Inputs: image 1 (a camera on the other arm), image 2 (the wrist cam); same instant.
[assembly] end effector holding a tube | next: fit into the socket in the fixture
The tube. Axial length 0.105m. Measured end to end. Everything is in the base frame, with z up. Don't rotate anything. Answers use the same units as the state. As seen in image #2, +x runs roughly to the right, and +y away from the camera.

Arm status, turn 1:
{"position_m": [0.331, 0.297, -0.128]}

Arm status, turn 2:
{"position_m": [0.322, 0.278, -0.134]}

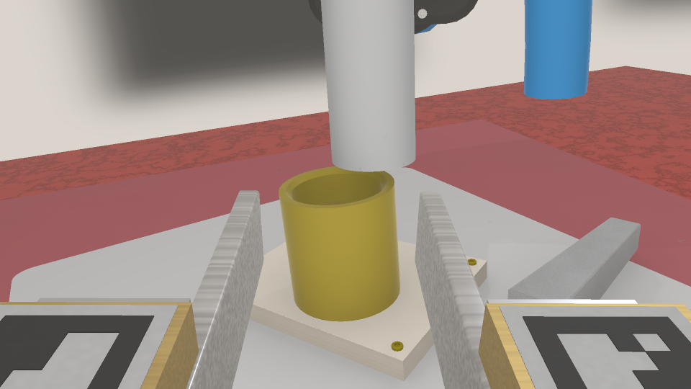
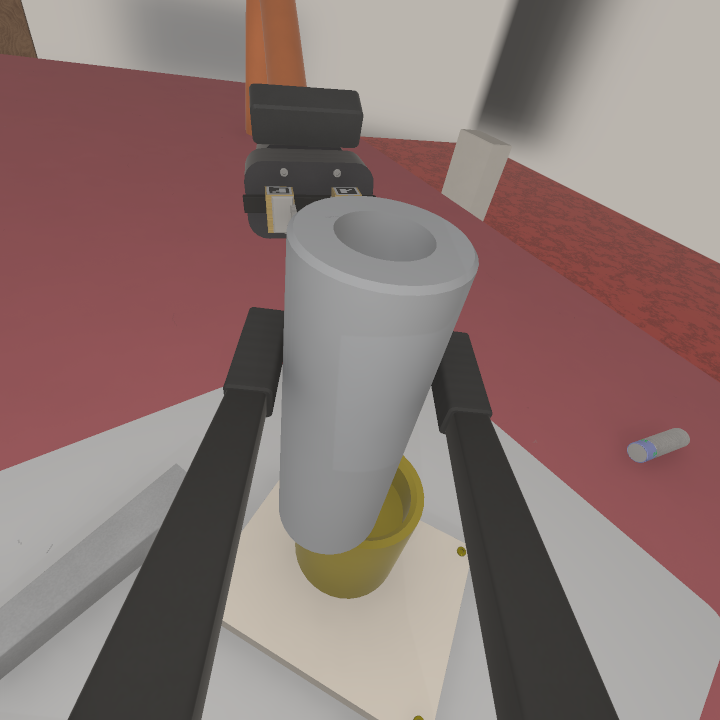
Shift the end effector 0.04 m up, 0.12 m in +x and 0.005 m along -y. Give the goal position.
[0.442, 0.273, -0.094]

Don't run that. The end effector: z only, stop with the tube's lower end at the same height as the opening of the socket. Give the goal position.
[0.322, 0.278, -0.141]
